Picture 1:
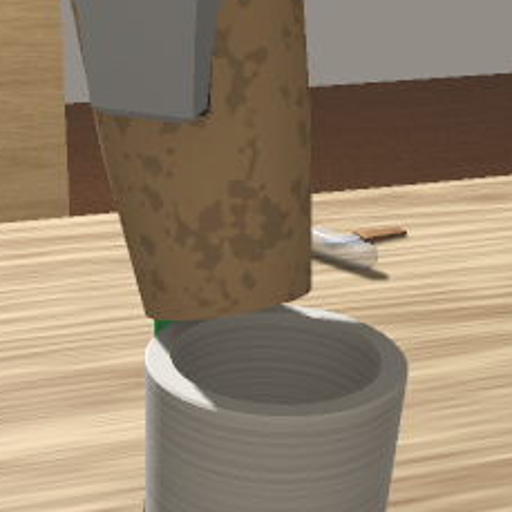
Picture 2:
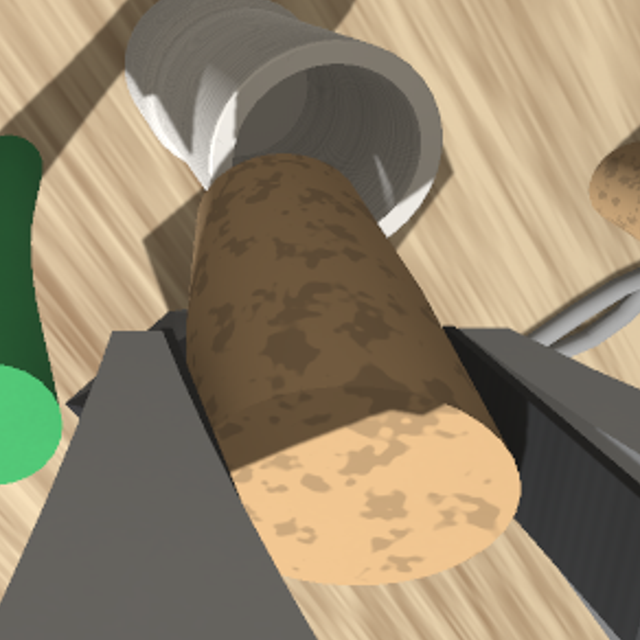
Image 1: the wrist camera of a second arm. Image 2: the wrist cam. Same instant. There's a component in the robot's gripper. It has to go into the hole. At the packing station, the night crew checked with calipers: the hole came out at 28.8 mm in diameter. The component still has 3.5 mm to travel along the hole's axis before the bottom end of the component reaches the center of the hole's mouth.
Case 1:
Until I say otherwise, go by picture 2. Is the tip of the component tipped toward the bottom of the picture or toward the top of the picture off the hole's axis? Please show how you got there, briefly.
Tip at (277, 221)
30 mm back along its center line: (315, 376)
If it were straight, that would be at (371, 328)
The difference has a component of 54.1 px toward the bottom of the picture
At about 7.86 px/mm, that's 54.1 / 7.86 = 6.9 mm
Its rear end leans asin(6.9 / 30) = 13° that way, so its tip points toward the top of the picture
Answer: up
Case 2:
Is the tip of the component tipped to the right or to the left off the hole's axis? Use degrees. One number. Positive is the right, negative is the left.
+10
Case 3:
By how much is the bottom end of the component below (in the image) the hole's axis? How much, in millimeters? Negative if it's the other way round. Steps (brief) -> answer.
Tip at (277, 221), hole at (326, 156)
Gap along the axis ≈ 3.5 mm
Pushed straight in, it lands at (269, 212)
Its miss has a component of 55.8 px toward the bottom of the picture
Scale that way ≈ 6.13 px/mm
Offset = 55.8 / 6.13 = 9.1 mm
Answer: +9.1
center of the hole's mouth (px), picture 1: (275, 354)
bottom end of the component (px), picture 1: (227, 300)
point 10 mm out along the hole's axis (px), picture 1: (280, 285)
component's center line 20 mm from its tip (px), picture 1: (207, 154)
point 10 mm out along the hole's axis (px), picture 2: (356, 178)
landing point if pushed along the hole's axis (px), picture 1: (226, 323)
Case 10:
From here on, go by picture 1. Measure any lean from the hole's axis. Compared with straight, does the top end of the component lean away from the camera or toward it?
away
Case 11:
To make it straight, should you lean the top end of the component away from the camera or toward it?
toward
